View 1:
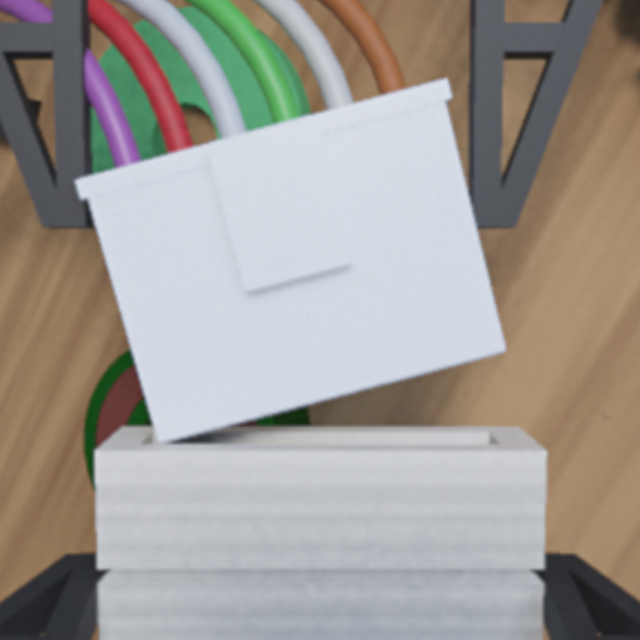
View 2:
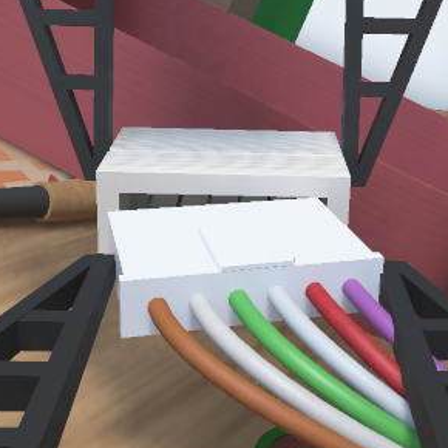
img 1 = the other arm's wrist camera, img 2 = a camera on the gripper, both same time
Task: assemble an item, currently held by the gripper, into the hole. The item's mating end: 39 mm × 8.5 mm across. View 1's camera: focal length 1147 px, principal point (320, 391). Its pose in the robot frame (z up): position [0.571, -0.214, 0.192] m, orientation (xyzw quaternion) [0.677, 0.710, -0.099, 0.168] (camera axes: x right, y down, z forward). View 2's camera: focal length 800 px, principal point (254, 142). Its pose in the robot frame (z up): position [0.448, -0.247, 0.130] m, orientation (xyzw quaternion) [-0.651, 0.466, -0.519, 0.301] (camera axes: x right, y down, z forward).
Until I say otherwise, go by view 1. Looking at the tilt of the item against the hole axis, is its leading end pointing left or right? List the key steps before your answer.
Leading end at (331, 393)
20 mm back along its center line: (285, 218)
If it were straight, that would be at (331, 212)
The difference has a component of 46.7 px left
At about 9.07 px/mm, that's 46.7 / 9.07 = 5.1 mm
Its rear end leans asin(5.1 / 20) = 15° that way, so its leading end points right
So: right
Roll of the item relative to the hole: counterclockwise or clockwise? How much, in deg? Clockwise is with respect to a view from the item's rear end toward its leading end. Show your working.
Across its leading end, its midline runs from (164, 437) to (500, 348)
Matched to the hole, that would run from (164, 437) to (500, 348)
So it's rolled about 0°
So: 0°
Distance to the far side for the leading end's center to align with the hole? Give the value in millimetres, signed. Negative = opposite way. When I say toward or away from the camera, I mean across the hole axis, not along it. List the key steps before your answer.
View 1: leading end at (331, 393), hole at (320, 437)
View 2: leading end at (215, 225), hole at (222, 217)
Let g be the gap along the axis, d the offset away from view 1's camera, and s the offset to the right in view 1
s ≈ 1.2 mm
In view 1 it looks 5.0 mm out along the axis: 0.99 g + 0.16 d = 5.0
In view 2 it looks 1.6 mm out along the axis: 0.37 g + 0.93 d + 0.07 s = 1.6
Solving: g = 5.1 mm, d = -0.4 mm
So: +0.4
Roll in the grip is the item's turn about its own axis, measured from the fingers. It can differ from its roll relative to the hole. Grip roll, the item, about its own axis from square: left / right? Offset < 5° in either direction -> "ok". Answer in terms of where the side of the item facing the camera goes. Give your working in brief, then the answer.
Across its leading end, its midline runs from (164, 437) to (500, 348)
Square in the fingers, that would run from (164, 437) to (500, 348)
So it's rolled about 0°
So: ok
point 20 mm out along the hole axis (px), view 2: (218, 261)
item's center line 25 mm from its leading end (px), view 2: (249, 283)
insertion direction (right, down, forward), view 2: [0.00, -0.28, 0.96]
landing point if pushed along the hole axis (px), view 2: (216, 215)
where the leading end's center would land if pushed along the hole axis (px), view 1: (331, 438)
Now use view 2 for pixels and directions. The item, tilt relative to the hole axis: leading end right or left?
left
